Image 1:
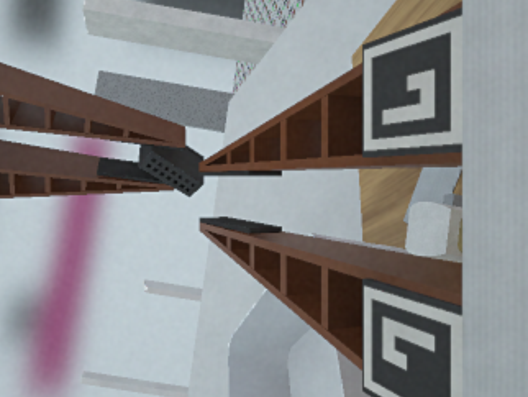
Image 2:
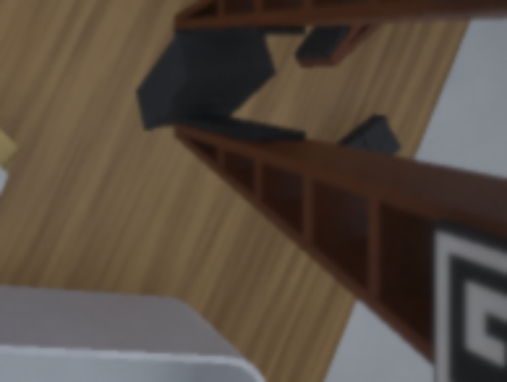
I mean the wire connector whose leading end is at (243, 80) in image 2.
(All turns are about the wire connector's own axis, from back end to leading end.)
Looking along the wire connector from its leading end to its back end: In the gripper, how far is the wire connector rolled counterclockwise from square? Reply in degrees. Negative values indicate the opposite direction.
-28

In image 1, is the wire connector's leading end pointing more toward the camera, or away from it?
toward
